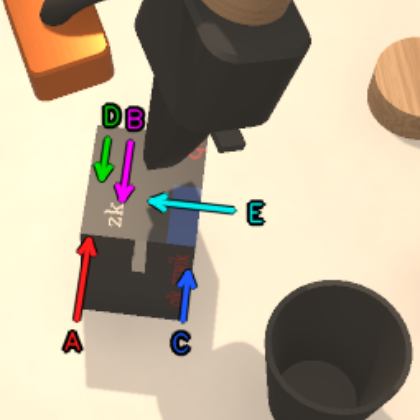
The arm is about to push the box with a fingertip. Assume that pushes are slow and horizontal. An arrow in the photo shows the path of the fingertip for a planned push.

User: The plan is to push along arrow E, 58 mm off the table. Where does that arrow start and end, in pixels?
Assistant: From (232, 210) to (151, 201)

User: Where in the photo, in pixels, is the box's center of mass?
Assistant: (142, 226)

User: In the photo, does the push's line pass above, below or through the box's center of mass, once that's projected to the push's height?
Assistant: Above it

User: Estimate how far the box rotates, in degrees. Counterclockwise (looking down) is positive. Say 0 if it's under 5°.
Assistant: 25
